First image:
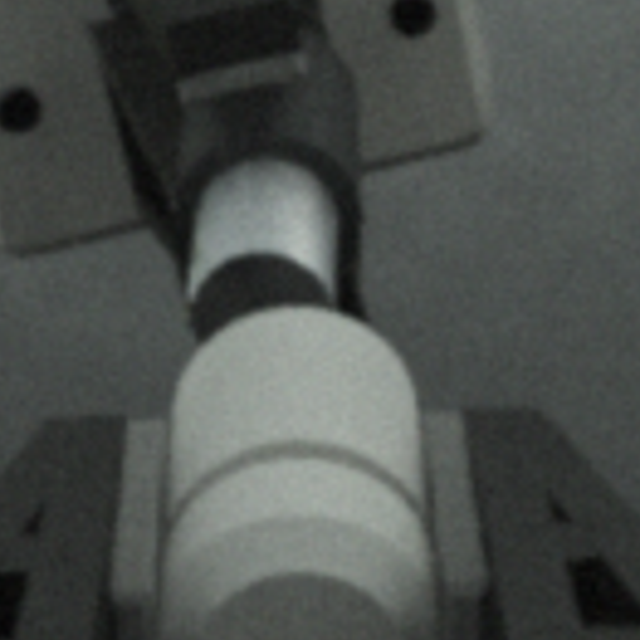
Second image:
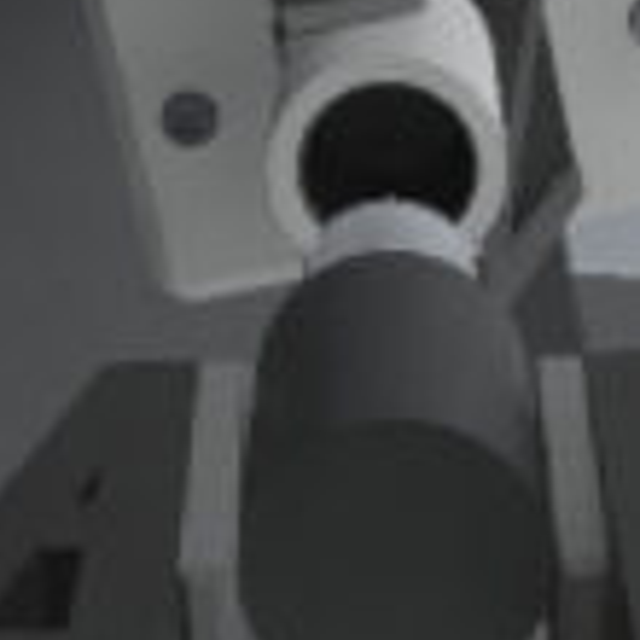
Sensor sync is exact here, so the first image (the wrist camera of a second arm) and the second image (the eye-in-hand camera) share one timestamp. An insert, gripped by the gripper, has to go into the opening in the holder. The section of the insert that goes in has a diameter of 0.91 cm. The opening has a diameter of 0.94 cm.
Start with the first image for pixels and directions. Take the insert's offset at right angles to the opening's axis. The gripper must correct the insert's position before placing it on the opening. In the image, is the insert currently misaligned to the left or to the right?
To the left
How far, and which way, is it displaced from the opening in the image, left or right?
1.9 mm left
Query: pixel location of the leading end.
[261, 316]
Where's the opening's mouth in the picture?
[295, 417]
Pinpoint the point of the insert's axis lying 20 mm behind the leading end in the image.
[269, 187]
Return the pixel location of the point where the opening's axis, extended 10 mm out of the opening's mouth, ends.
[293, 338]
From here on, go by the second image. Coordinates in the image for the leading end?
[389, 284]
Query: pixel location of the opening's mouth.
[387, 169]
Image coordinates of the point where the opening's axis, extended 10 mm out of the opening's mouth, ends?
[387, 225]
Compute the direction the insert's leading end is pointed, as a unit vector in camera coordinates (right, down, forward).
[-0.03, -0.22, 0.97]
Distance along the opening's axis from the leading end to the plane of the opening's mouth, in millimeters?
13.8 mm
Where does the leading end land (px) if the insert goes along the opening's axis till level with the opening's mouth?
[388, 202]
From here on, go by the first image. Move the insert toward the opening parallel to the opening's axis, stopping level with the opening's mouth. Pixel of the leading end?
[260, 424]
